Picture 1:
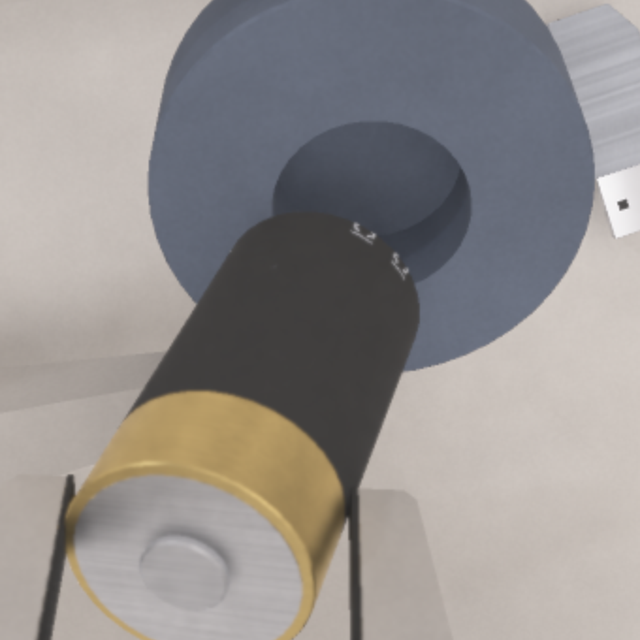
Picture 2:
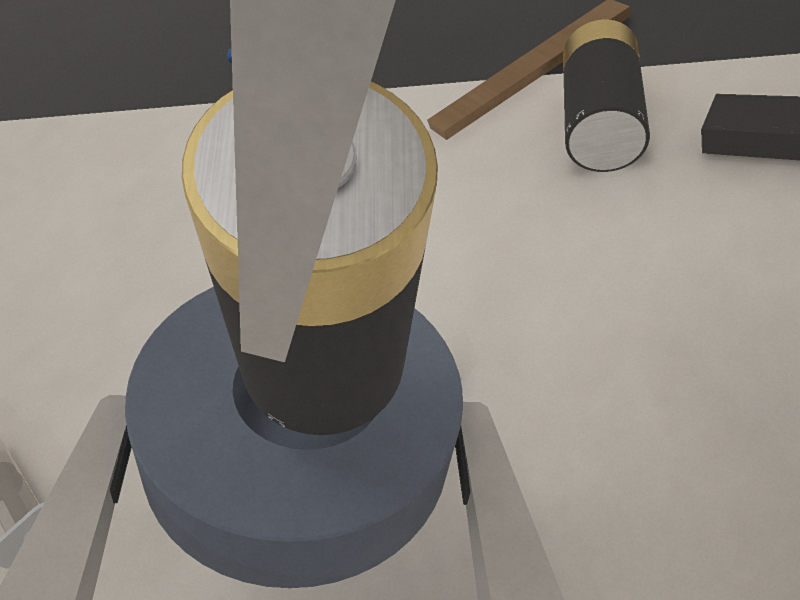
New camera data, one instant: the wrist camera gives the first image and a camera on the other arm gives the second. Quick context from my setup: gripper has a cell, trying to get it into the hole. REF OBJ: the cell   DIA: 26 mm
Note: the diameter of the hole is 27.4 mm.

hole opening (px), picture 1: (372, 210)
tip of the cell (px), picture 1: (321, 299)
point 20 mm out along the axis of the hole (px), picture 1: (378, 292)
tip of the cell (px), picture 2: (323, 357)
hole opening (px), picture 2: (308, 385)
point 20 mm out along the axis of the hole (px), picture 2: (310, 311)
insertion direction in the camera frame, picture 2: [-0.10, 0.69, 0.72]
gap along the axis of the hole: 17.2 mm
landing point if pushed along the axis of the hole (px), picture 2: (320, 418)
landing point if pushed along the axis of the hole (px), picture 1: (320, 229)
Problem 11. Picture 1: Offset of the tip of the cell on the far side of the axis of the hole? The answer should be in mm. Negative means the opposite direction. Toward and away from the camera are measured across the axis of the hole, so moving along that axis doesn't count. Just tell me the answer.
2.7
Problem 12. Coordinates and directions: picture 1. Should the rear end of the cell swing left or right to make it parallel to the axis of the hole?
right
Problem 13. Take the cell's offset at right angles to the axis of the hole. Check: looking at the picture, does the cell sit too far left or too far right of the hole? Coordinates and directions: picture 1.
Too far left
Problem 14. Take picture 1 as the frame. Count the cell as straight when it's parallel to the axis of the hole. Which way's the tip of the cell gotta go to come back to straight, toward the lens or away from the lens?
Toward
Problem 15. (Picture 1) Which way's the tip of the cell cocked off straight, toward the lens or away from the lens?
Away
